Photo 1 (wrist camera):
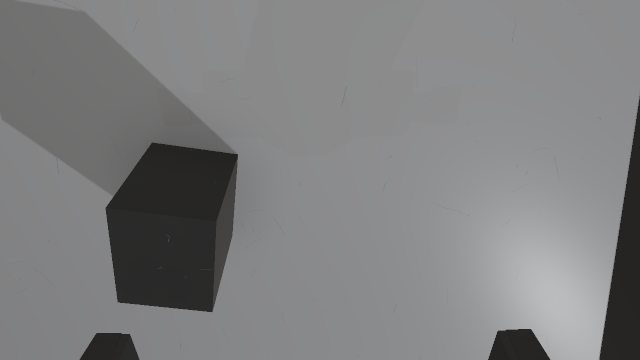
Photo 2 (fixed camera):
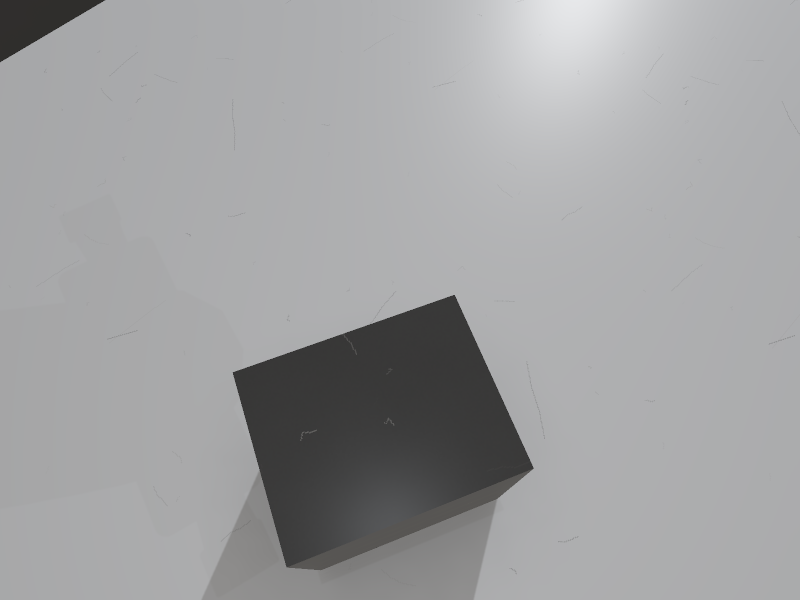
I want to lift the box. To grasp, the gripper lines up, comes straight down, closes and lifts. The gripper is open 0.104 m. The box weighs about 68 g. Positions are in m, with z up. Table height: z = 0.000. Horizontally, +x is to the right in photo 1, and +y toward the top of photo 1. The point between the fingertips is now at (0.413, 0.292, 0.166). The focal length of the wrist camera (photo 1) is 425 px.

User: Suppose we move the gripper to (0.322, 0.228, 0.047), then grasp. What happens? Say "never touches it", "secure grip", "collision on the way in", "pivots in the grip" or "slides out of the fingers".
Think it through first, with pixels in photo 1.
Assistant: Open fingertips: (79, 247) and (251, 246)
Their height above the table: 0.047 m
Way in: clear.
The fingers overlap it by 0.024 m from their tips.
Width at the pads: 0.058 m
Once gripped, the pads press on it about 10° from head-on.
Weight: about 68 g
Center of mass: (181, 224), 0.008 m horizontally from the middle of where it's gripped
The pads can hold that.
Answer: secure grip

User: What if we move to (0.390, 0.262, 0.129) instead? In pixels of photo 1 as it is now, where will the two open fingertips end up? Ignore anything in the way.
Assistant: (128, 319) and (385, 316)

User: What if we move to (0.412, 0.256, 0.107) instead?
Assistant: (197, 289) and (426, 286)

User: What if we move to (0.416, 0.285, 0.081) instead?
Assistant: (209, 202) and (430, 200)

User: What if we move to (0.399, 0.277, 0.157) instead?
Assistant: (112, 355) and (428, 352)

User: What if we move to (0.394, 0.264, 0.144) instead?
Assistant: (122, 345) and (402, 343)

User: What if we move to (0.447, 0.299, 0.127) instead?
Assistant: (265, 246) and (552, 243)
